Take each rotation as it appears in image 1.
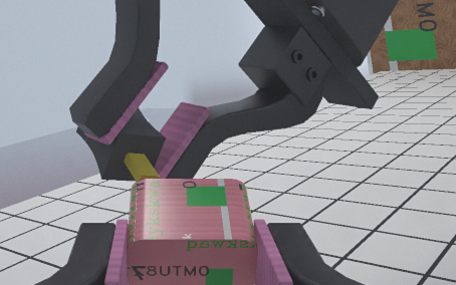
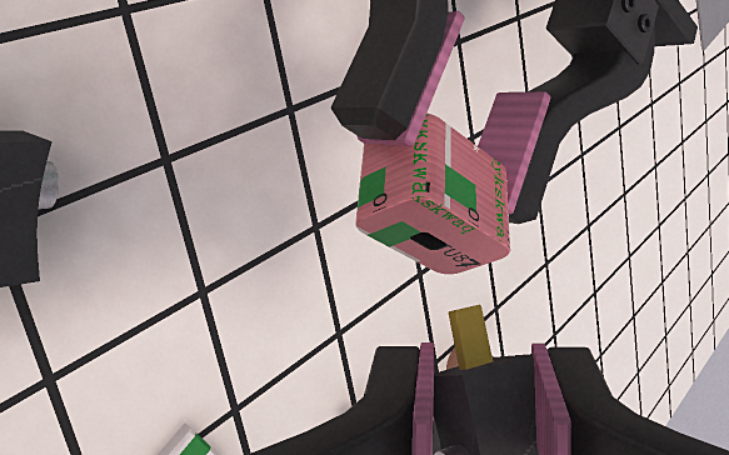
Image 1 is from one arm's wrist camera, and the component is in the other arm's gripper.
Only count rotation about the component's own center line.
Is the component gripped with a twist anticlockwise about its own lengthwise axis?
Yes
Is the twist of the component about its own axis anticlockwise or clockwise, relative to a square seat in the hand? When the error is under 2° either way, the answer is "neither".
Anticlockwise
